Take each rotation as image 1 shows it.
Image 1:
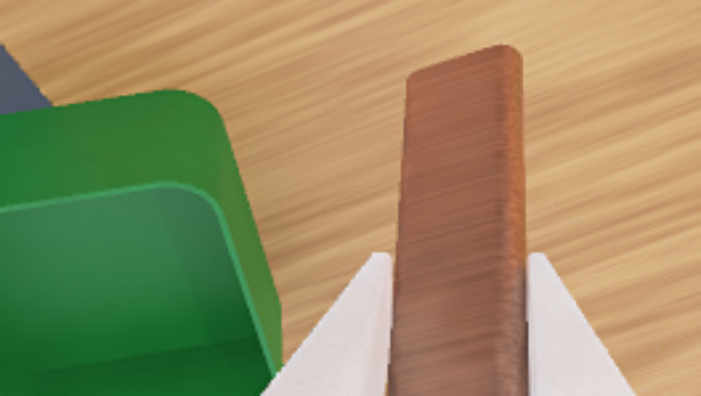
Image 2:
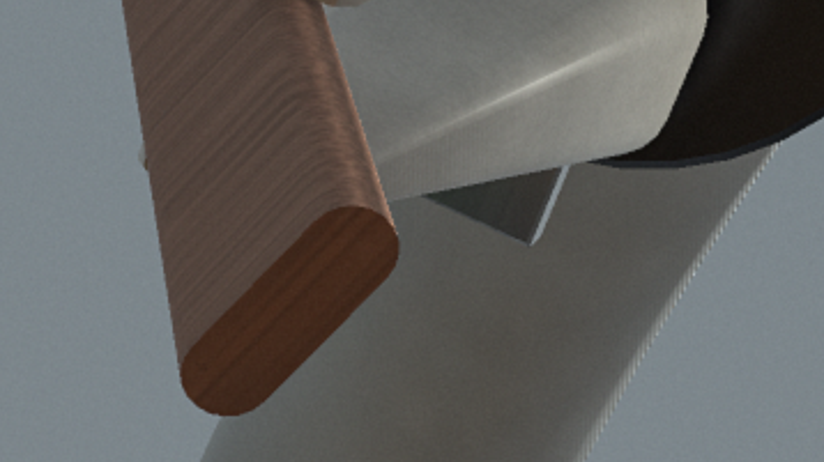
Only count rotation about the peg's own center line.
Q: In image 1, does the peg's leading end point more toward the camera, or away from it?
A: away
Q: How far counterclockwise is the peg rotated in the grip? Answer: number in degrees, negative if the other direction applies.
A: 23
